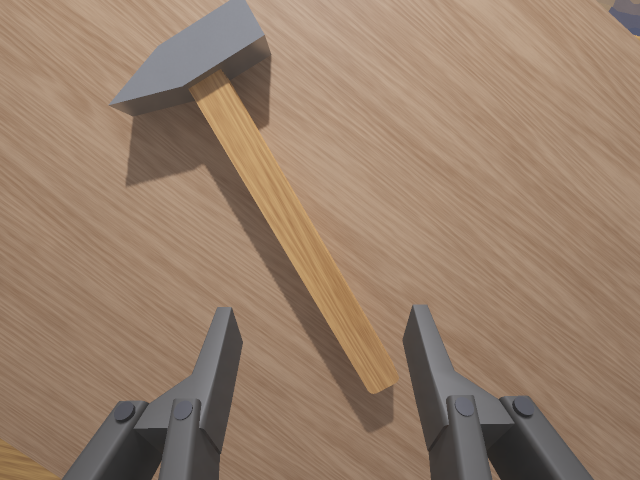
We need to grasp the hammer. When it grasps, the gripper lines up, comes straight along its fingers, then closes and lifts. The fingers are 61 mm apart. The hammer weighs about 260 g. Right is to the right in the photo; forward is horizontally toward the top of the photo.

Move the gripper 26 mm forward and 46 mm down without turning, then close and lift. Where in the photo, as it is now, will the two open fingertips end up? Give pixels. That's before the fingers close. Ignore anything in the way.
[260, 238] and [384, 237]

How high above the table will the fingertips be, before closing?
27 mm

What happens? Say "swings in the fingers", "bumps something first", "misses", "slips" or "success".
misses
